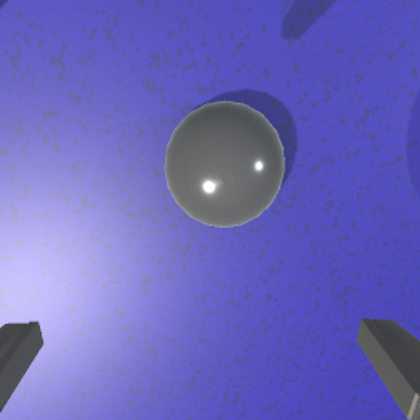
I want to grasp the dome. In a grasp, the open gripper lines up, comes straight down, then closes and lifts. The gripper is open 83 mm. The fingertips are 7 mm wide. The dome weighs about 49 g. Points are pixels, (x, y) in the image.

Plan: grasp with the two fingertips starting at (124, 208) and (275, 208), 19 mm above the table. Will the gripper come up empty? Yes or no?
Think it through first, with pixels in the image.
Way in: clear.
The fingers overlap it by 12 mm from their tips.
They meet a corner or a slope.
That's too steep for friction to hold.
Answer: Yes
